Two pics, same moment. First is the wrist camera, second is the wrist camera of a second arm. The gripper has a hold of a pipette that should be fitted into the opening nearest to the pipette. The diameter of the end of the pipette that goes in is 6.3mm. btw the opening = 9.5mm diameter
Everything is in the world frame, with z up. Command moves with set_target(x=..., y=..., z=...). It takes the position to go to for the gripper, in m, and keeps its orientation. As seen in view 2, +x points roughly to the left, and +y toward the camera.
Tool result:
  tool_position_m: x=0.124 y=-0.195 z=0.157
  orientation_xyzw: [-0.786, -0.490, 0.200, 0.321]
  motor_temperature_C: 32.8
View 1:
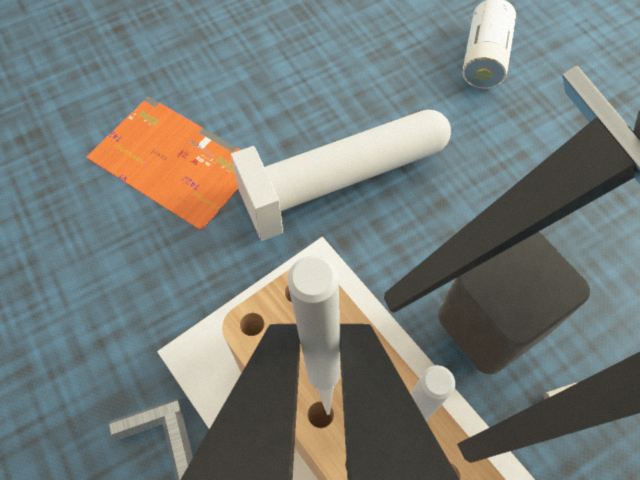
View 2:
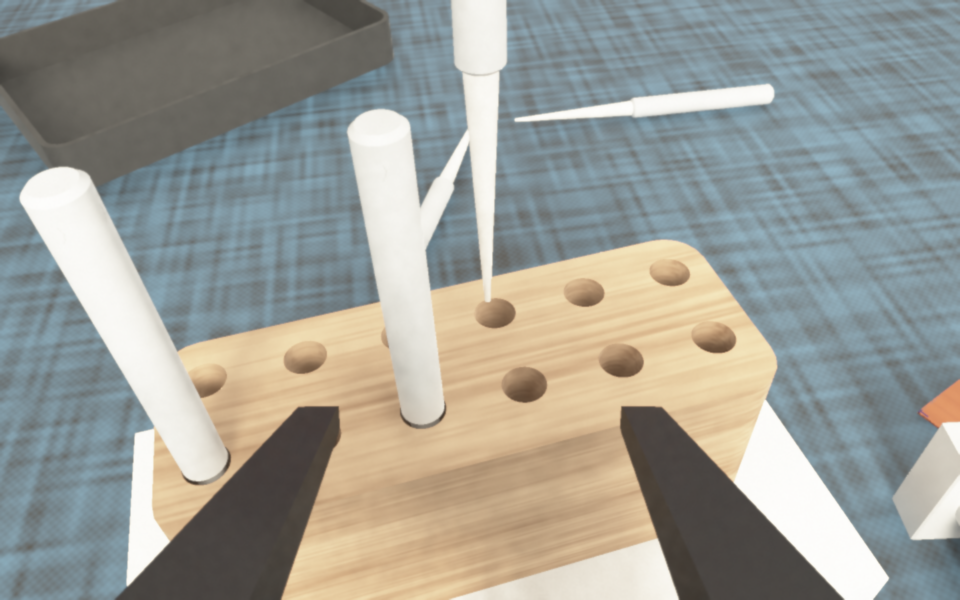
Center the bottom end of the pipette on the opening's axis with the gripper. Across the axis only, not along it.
set_target(x=0.122, y=-0.197, z=0.157)
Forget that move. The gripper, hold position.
set_target(x=0.124, y=-0.195, z=0.157)
